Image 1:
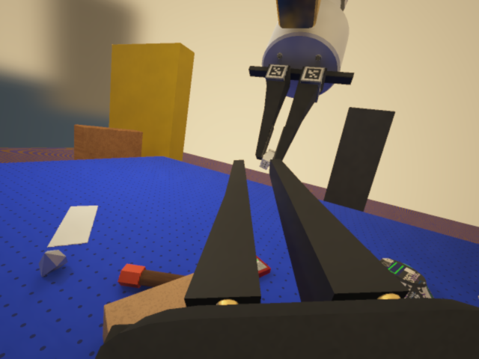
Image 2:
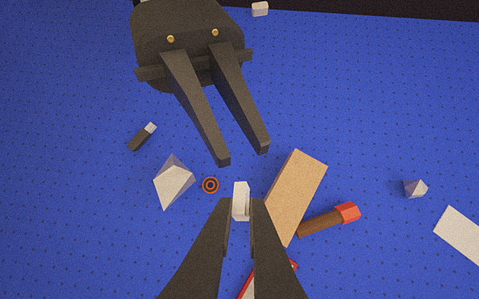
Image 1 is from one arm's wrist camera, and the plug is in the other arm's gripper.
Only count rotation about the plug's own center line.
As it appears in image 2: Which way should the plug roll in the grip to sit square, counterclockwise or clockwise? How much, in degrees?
14 degrees clockwise
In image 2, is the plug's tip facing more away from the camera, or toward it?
away
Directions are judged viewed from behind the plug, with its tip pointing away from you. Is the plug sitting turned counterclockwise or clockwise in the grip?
counterclockwise
